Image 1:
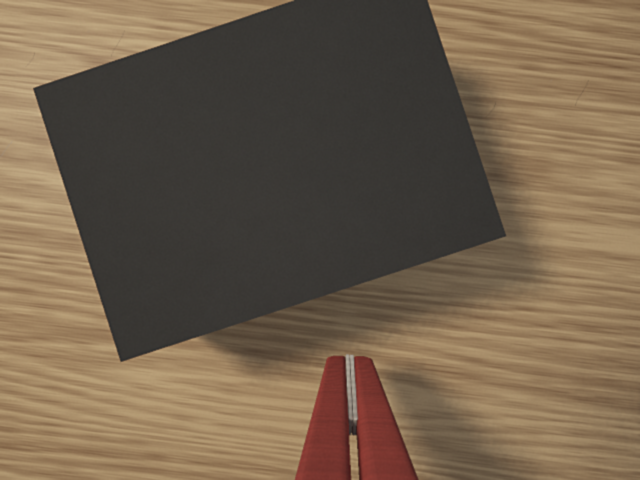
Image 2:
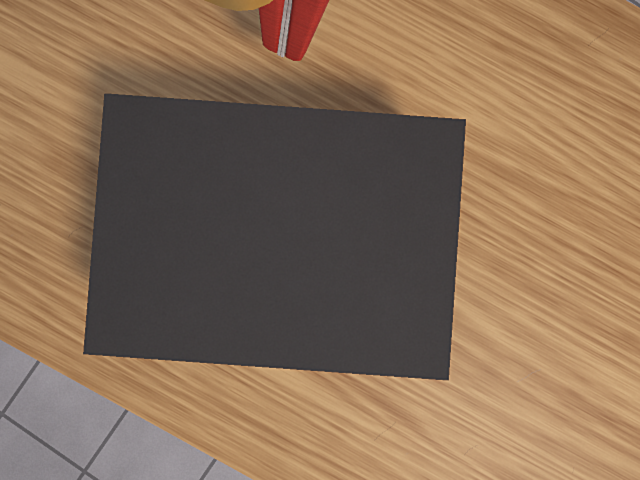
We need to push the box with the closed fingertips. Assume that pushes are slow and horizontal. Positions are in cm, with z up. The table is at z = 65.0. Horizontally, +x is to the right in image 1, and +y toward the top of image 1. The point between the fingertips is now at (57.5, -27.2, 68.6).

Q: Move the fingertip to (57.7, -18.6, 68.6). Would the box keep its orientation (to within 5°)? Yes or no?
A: No

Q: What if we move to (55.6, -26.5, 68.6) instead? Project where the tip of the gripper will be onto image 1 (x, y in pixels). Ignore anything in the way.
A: (300, 344)

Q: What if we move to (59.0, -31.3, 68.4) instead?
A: (388, 467)

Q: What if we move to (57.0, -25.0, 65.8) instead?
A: (336, 294)

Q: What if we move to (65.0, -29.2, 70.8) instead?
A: (586, 444)

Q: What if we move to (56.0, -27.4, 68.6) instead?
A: (310, 368)

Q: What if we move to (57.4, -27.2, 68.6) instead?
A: (347, 362)
